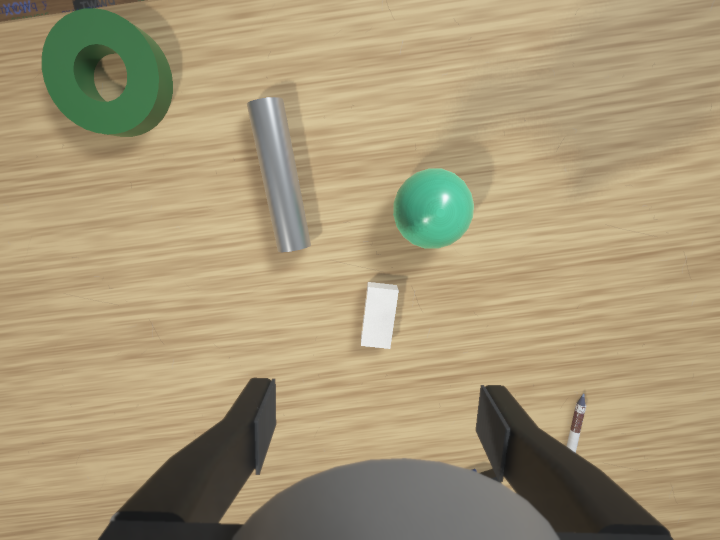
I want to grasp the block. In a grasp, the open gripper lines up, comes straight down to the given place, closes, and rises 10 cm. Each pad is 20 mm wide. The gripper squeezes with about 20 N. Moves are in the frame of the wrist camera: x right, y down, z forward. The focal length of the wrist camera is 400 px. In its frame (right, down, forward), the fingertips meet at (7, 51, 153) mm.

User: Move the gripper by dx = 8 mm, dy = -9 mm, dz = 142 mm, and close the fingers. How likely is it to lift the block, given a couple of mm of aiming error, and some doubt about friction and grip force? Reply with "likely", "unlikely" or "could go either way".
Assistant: likely

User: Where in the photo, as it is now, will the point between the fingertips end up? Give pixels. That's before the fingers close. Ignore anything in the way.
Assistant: (379, 327)

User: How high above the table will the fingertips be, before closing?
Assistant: 4 mm

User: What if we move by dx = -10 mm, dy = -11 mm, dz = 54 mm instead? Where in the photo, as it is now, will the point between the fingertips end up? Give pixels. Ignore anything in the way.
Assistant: (353, 348)

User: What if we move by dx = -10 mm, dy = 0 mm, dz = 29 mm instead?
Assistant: (352, 383)

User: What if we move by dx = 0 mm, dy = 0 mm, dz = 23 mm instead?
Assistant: (374, 387)

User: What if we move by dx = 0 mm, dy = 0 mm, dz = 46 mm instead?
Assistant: (373, 373)
